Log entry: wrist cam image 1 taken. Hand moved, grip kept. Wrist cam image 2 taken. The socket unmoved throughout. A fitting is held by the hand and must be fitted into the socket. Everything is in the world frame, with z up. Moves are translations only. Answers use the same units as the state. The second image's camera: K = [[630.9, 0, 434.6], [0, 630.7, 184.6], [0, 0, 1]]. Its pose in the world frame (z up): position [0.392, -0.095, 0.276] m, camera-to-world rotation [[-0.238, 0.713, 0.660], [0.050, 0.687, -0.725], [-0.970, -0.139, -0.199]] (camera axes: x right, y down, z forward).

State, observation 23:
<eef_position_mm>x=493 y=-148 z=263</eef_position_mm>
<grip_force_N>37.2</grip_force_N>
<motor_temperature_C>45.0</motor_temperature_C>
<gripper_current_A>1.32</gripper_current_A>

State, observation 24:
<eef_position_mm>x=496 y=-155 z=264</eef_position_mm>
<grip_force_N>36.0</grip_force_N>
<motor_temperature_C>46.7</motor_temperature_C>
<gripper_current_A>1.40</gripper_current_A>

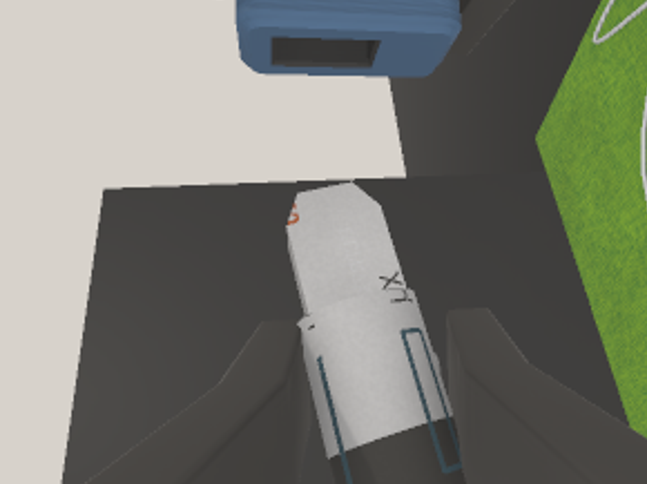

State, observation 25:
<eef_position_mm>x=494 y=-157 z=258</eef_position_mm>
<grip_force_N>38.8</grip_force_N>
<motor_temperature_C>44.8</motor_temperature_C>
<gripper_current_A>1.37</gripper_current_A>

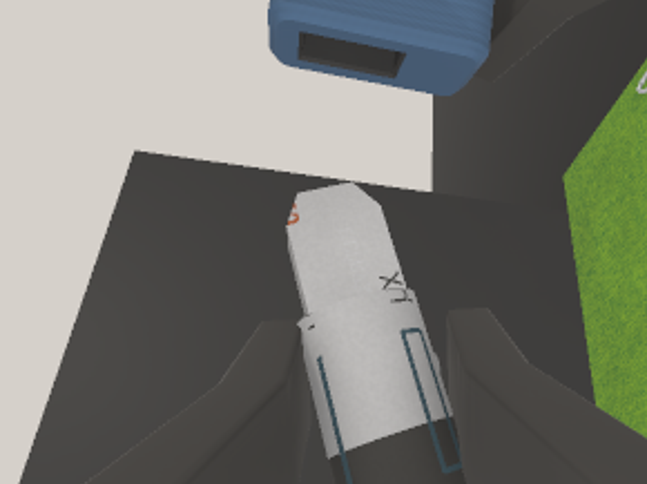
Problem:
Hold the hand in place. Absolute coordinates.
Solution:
x=494 y=-157 z=258

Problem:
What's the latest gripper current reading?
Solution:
1.37 A
